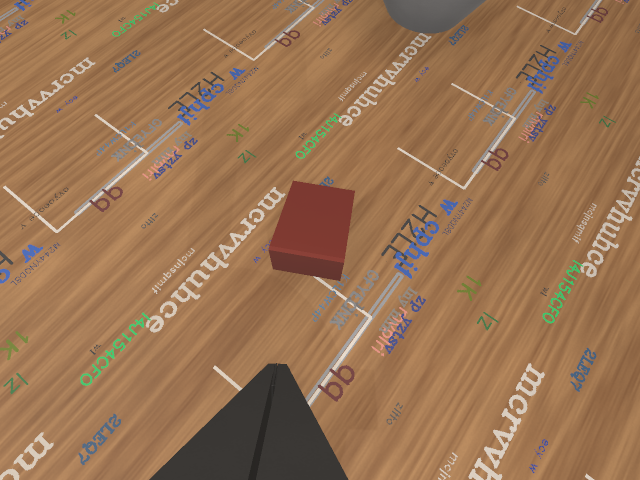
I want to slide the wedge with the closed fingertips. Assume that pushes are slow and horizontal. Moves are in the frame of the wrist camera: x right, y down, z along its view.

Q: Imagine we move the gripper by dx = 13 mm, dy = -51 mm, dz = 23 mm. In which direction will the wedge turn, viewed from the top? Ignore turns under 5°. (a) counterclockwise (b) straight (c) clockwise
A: b

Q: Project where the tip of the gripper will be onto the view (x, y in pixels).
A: [308, 252]

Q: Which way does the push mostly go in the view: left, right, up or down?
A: up

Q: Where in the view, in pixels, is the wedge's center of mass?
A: [313, 234]

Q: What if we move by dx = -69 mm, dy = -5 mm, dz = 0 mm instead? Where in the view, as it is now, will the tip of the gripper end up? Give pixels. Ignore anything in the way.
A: [116, 362]
